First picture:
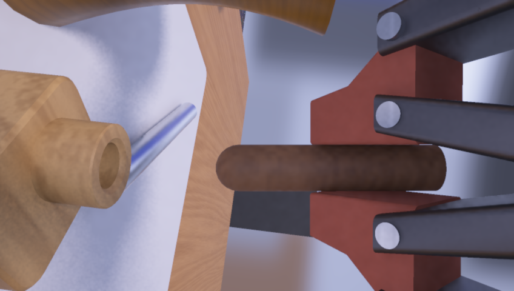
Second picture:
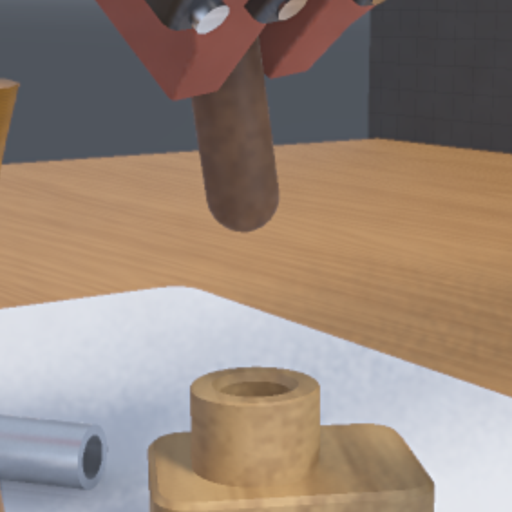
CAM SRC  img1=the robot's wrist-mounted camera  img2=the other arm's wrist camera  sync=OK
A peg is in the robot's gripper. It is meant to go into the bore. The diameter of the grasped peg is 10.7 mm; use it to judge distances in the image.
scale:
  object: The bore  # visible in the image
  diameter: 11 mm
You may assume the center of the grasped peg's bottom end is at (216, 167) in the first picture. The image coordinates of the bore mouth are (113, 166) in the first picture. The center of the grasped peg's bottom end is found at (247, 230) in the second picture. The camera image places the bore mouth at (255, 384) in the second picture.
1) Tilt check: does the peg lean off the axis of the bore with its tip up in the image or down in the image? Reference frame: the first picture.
Down
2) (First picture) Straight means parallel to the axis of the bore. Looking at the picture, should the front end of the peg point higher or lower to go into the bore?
higher
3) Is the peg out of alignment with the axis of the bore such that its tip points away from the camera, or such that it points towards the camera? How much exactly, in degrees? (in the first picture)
4° towards
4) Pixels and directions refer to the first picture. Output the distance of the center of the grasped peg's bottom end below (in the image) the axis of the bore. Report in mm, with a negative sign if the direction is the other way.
-2.4
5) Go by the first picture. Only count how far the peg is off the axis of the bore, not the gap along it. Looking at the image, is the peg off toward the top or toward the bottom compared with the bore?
It's off toward the top of the image.
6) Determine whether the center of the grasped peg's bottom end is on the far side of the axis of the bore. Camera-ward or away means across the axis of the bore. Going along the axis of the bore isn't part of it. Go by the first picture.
No
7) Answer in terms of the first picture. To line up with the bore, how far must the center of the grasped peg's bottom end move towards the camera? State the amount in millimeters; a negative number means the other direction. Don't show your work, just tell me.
-1.0
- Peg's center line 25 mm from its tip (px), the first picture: (324, 167)
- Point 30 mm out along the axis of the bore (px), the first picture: (239, 181)
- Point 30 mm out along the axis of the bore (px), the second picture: (254, 190)
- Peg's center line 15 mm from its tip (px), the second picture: (233, 128)
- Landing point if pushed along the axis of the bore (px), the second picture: (248, 388)
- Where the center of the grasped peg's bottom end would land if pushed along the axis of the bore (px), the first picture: (113, 155)
